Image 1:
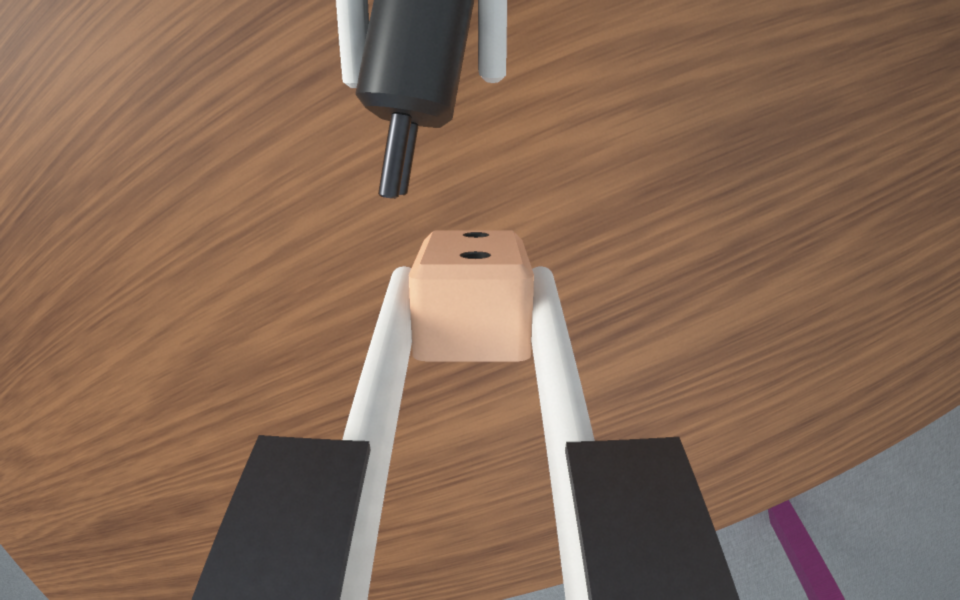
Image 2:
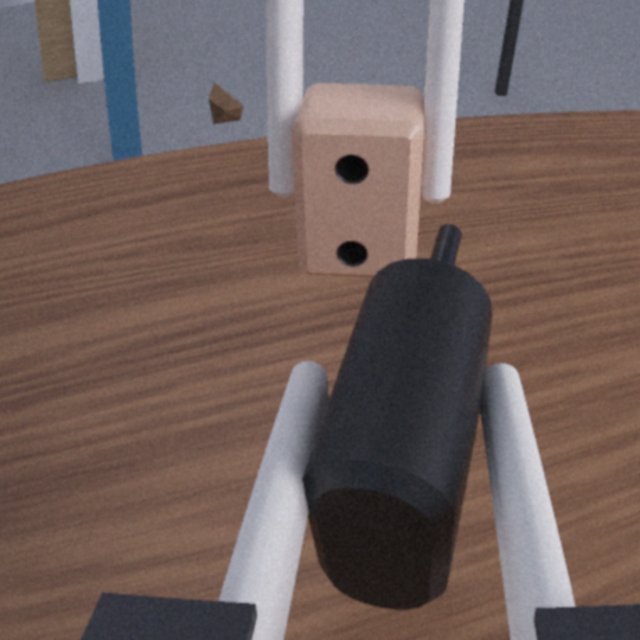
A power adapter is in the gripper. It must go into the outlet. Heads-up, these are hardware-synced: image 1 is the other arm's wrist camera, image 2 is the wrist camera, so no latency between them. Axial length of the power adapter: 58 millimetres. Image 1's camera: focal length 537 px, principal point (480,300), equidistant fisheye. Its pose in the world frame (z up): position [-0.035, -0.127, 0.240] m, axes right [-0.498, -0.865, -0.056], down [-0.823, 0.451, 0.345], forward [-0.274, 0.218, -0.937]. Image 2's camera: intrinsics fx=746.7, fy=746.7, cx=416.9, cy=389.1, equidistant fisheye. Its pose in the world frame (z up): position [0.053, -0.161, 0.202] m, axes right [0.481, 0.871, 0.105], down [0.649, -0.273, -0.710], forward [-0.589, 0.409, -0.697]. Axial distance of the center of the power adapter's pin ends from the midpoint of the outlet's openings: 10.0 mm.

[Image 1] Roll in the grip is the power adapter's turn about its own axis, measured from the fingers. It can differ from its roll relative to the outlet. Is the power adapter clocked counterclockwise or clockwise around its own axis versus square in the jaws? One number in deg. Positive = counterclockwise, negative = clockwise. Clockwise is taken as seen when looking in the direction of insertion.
0

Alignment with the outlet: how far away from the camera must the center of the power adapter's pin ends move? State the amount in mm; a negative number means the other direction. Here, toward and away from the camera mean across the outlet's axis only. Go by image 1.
-7.1

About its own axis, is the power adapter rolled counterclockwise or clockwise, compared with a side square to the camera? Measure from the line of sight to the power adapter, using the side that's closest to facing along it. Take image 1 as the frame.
Clockwise

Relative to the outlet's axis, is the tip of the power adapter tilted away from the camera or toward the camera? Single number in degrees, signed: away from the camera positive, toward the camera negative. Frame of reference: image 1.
-6

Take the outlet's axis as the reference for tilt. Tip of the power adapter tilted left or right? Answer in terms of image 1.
Left

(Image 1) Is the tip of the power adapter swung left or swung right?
It's swung left.

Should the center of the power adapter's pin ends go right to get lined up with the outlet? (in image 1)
Yes

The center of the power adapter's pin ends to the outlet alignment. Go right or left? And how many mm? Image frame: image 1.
Right, 17.9 mm
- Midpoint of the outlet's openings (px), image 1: (475,244)
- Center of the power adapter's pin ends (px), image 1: (393,195)
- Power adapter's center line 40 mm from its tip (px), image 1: (423,24)
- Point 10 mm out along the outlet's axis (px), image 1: (475,198)
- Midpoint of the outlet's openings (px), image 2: (351,213)
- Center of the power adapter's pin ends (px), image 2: (447,271)
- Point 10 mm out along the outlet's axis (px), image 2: (347,242)
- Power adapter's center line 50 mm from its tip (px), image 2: (388,506)
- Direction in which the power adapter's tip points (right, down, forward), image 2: [0.19, -0.76, 0.62]
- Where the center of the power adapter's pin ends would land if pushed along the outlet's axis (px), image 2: (447,241)
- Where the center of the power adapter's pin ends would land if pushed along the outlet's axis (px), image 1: (395,239)

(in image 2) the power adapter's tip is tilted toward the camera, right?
yes

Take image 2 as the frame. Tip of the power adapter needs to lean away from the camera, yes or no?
Yes
